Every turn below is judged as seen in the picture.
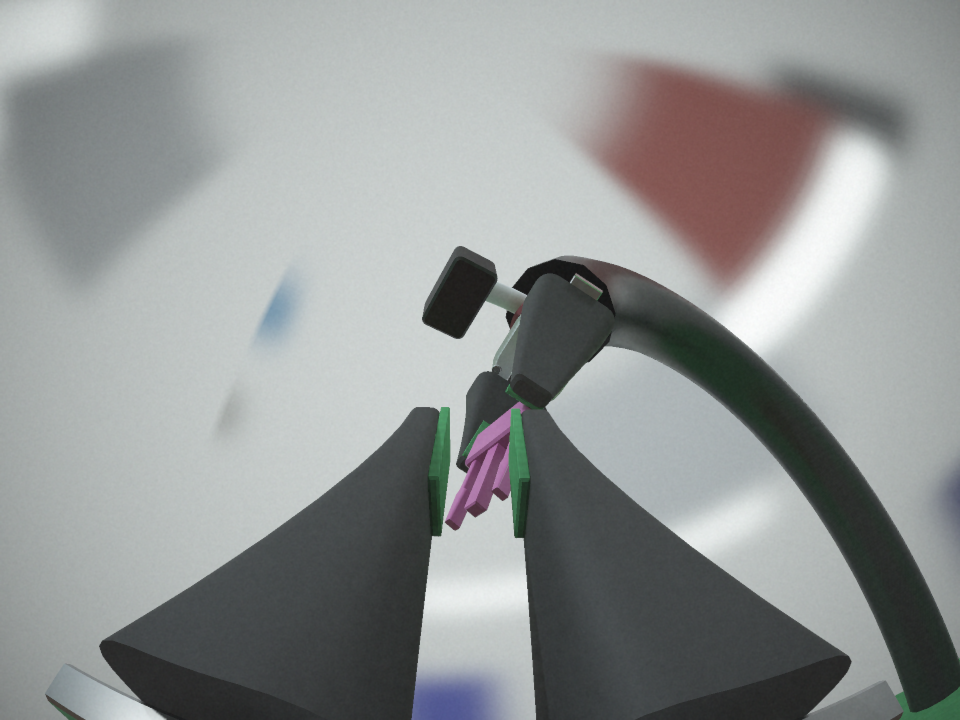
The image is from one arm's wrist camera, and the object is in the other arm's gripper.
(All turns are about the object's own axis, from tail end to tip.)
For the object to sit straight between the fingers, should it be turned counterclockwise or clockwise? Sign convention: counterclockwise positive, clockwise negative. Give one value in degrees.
14.0
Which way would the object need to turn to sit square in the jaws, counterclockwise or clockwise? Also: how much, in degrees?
Counterclockwise, 14.0°
